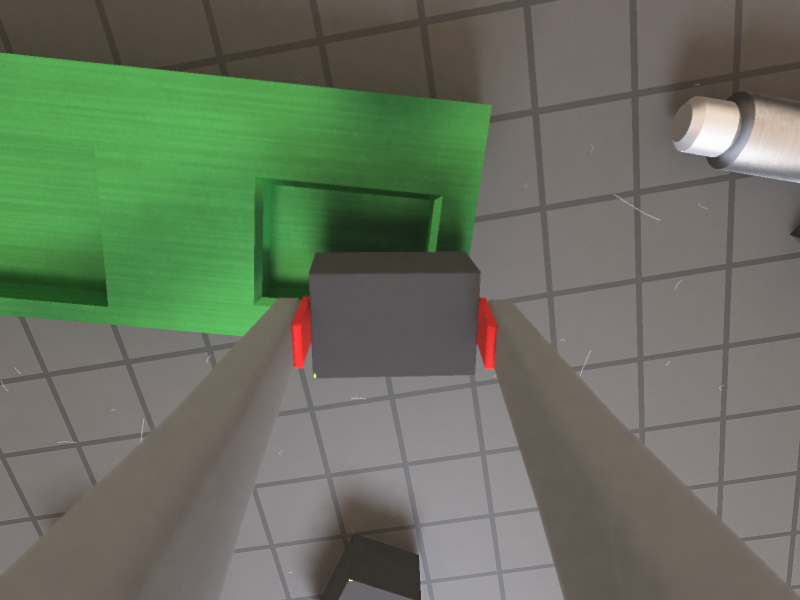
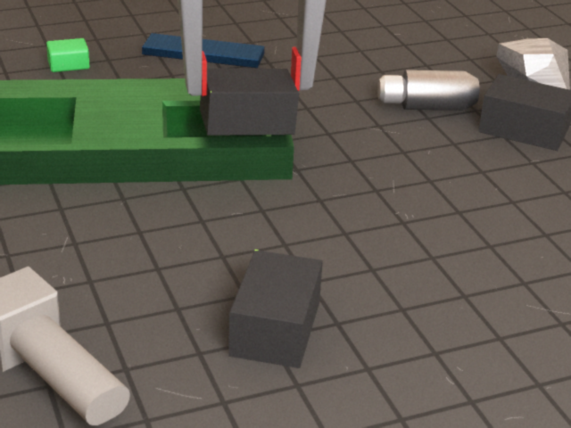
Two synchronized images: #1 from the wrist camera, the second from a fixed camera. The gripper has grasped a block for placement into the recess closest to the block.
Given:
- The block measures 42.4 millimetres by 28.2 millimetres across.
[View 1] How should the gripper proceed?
Tilt the block's rear end 3° left and 3° away from the camera, pivoting on its leading end. Roll it 5° clockwise, as seen from its rear end. Shift the block 15.2 mm left and 10.7 mm toward the camera. Then slide it straight in.

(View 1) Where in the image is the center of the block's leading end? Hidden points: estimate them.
x=390, y=299

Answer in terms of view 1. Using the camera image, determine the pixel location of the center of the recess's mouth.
x=344, y=252

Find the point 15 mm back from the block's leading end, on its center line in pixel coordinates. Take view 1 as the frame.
x=393, y=316

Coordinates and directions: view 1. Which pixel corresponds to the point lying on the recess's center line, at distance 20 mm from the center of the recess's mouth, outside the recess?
x=338, y=273

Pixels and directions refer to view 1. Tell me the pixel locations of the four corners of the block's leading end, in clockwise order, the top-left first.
x=315, y=252, x=465, y=251, x=461, y=343, x=319, y=345

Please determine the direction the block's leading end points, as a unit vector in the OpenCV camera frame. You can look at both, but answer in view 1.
[-0.06, -0.31, 0.95]

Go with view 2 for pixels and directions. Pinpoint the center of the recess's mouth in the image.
x=215, y=118

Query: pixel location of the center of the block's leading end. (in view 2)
x=246, y=122

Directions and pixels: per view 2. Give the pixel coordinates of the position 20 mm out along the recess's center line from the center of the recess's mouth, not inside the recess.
x=215, y=81

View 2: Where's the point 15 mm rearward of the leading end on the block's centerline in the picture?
x=248, y=93

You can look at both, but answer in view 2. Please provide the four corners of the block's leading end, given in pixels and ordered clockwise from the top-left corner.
x=199, y=109, x=283, y=109, x=294, y=134, x=207, y=135

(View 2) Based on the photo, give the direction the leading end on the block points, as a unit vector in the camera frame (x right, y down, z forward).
[-0.09, 0.86, 0.51]

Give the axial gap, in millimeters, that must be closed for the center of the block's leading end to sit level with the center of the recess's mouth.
4.0 mm

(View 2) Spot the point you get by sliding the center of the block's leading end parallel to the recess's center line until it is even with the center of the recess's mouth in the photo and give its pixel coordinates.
x=246, y=129

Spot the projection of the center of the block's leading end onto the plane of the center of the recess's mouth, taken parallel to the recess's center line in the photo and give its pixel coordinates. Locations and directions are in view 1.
x=391, y=294
